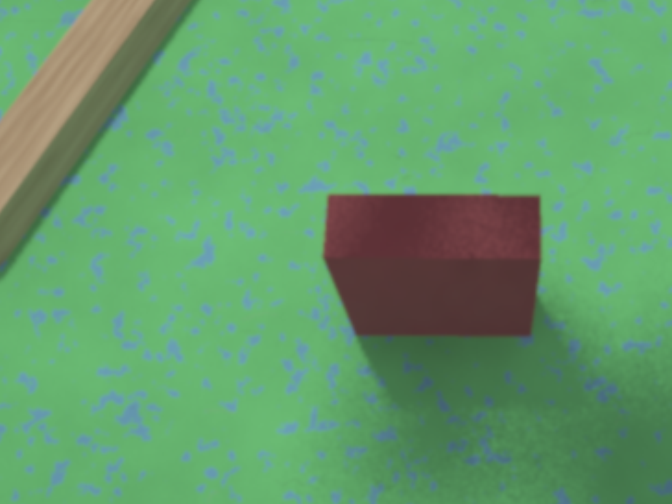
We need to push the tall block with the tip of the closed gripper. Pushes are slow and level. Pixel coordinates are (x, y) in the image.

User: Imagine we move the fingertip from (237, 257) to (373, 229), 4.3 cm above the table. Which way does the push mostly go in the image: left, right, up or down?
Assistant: right

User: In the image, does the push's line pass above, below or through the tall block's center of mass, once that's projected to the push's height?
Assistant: Above it

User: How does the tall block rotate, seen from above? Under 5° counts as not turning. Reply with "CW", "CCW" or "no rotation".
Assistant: CW
